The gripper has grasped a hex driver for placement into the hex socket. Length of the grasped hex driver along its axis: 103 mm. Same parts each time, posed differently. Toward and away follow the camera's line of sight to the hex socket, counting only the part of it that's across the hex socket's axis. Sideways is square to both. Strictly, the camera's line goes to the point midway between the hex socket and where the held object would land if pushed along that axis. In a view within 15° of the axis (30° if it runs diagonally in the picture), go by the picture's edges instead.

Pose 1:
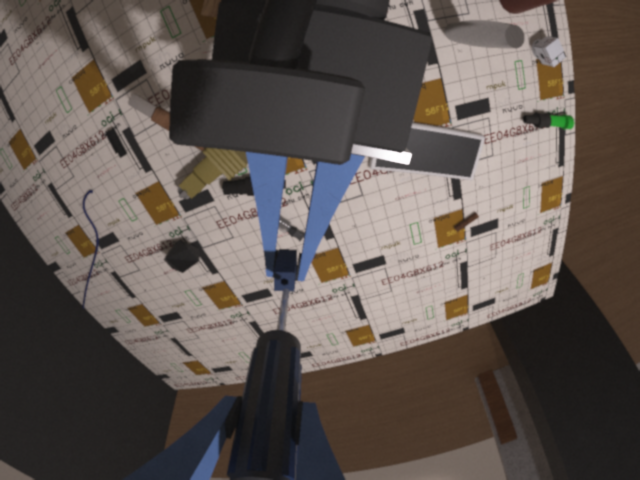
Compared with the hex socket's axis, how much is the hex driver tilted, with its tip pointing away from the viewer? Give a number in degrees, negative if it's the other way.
0
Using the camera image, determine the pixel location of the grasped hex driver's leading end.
[286, 291]
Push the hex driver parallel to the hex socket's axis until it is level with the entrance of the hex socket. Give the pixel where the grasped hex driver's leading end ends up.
[287, 282]
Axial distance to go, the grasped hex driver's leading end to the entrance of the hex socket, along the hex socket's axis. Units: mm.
8.3 mm

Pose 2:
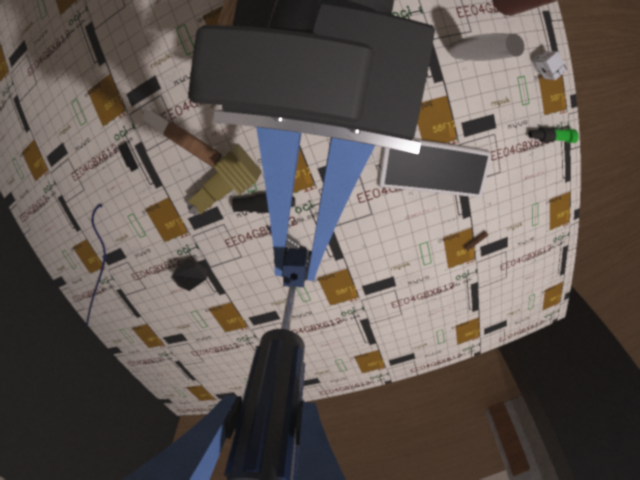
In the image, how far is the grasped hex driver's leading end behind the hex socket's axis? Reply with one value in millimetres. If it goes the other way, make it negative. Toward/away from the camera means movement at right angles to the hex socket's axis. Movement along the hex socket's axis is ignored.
4.0
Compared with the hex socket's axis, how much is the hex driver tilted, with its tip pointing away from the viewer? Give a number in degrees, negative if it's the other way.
-8
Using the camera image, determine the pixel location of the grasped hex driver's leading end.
[292, 288]
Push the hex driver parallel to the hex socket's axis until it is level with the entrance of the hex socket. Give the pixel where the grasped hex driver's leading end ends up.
[293, 284]
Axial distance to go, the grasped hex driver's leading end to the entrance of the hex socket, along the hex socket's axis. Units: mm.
4.8 mm

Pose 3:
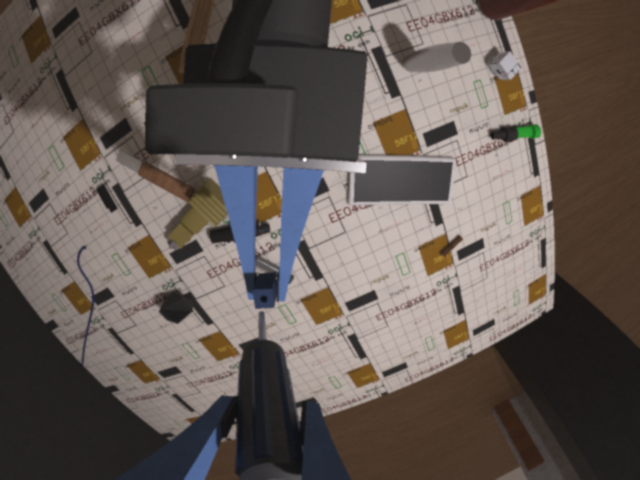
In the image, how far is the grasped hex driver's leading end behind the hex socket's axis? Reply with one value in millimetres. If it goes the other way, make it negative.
3.5
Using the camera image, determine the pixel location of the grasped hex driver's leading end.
[261, 313]
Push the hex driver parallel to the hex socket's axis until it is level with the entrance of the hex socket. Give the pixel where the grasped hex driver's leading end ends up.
[263, 305]
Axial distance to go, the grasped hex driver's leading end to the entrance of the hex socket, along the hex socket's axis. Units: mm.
10.7 mm

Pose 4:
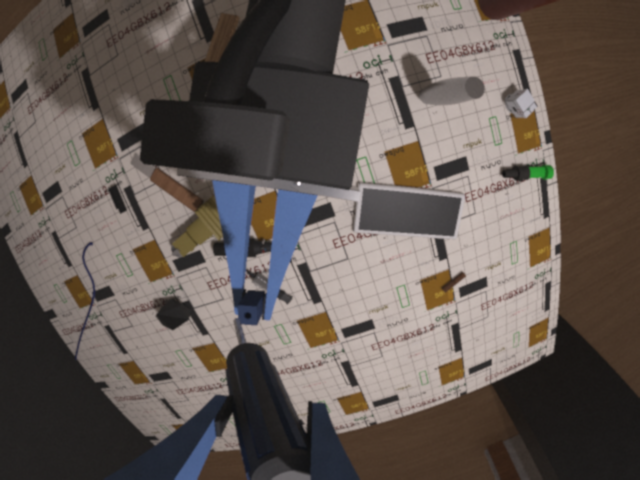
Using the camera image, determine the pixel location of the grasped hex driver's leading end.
[236, 320]
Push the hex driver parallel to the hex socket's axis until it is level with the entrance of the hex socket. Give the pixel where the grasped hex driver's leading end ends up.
[241, 312]
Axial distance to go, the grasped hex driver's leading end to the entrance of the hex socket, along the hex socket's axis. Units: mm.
11.8 mm

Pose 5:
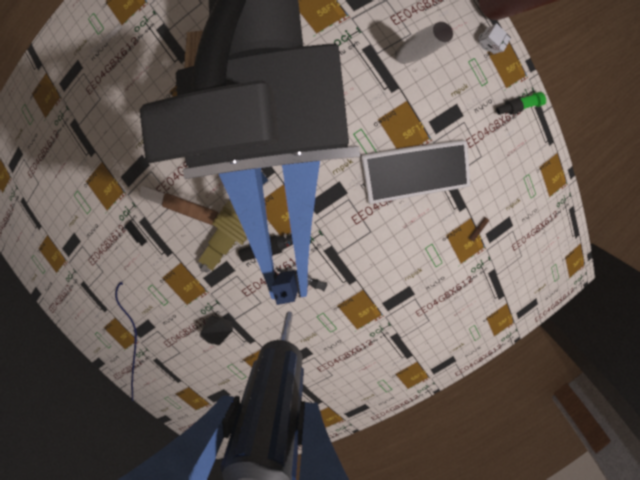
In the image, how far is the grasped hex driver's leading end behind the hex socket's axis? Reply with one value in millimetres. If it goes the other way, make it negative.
3.1
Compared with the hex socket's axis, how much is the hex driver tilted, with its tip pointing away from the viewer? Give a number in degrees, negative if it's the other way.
-2
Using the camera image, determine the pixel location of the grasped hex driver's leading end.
[289, 313]
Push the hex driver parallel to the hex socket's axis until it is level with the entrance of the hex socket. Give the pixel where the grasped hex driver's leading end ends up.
[292, 303]
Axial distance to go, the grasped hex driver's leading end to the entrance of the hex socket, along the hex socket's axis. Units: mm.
15.4 mm
